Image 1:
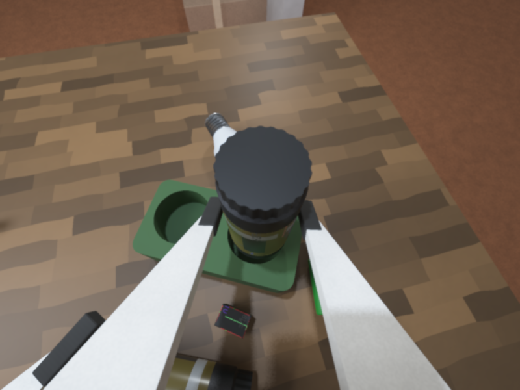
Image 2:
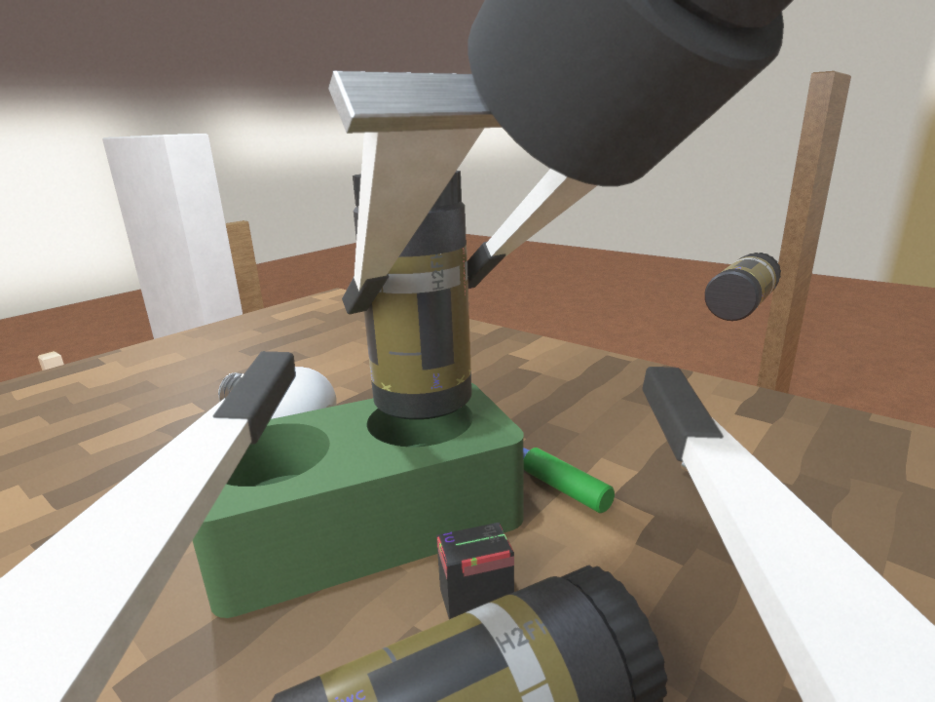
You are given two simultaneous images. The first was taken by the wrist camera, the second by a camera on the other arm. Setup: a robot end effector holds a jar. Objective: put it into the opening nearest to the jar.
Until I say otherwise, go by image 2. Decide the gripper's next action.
Shift the jar 2 mm left. Then slide it straight in.
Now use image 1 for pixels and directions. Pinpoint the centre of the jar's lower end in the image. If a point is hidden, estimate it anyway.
[259, 230]
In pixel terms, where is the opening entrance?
[256, 234]
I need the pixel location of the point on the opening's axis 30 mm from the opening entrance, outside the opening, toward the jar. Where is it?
[256, 223]
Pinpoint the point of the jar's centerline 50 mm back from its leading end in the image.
[260, 209]
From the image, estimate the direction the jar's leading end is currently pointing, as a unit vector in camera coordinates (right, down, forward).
[-0.02, 0.43, 0.90]
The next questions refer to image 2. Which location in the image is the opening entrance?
[420, 418]
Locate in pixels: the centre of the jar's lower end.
[423, 398]
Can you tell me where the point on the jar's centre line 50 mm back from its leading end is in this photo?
[416, 299]
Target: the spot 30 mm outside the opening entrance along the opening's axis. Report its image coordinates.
[416, 362]
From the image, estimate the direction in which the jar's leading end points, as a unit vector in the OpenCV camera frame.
[0.04, 0.93, 0.36]
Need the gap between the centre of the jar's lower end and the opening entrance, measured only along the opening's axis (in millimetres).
10 mm
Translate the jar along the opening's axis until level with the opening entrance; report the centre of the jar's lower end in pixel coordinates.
[424, 417]
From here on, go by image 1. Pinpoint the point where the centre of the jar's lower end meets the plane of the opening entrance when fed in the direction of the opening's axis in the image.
[259, 234]
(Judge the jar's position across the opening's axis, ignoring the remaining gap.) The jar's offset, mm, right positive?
2 mm
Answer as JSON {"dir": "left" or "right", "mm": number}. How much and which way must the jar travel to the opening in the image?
{"dir": "left", "mm": 2}
